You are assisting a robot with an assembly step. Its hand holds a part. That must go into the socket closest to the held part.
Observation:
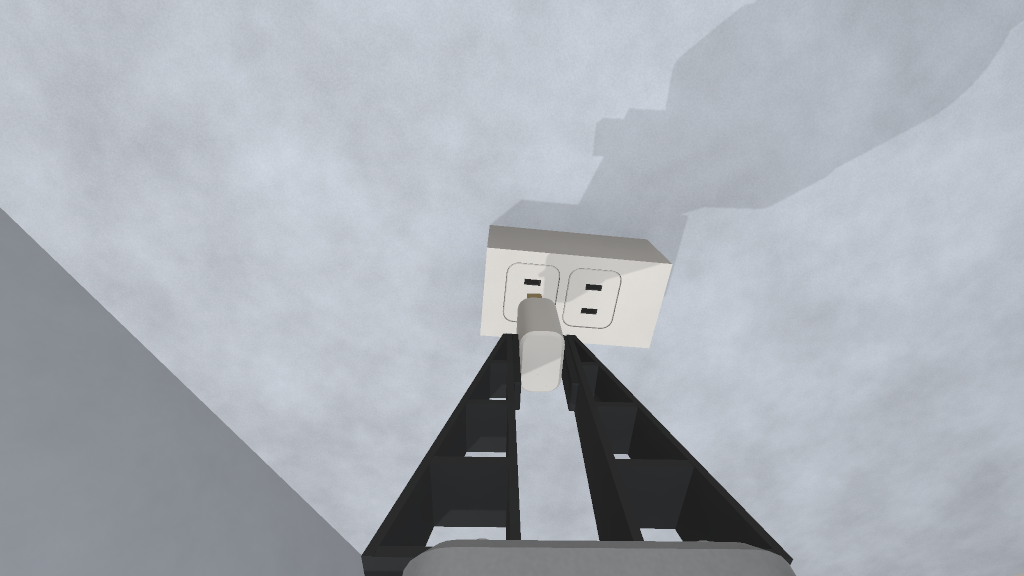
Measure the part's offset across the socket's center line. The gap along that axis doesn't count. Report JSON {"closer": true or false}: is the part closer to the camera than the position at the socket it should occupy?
{"closer": false}
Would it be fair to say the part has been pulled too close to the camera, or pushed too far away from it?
pushed
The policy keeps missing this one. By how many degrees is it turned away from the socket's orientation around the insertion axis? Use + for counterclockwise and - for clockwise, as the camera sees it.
4°
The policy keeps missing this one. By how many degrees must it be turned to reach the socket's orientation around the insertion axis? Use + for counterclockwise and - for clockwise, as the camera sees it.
-4°
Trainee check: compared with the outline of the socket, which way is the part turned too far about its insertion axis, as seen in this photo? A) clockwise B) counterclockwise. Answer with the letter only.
B
